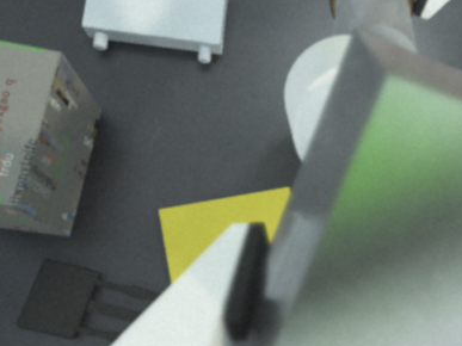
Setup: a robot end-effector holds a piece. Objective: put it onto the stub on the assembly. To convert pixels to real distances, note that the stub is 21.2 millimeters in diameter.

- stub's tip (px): (375, 65)
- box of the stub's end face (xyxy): [332, 24, 418, 102]
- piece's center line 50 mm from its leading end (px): (396, 194)
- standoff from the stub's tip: 9.2 mm
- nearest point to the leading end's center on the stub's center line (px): (376, 83)
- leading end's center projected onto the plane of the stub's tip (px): (347, 76)
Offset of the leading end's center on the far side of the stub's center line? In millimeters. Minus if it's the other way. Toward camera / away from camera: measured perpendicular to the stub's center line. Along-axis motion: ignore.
+3.3
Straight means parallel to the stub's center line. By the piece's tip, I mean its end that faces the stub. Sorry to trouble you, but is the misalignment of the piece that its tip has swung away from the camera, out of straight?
Yes
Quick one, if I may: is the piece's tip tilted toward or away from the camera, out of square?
Away
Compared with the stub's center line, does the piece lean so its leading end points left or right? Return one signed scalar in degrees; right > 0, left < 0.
-10
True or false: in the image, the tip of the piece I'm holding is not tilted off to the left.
False
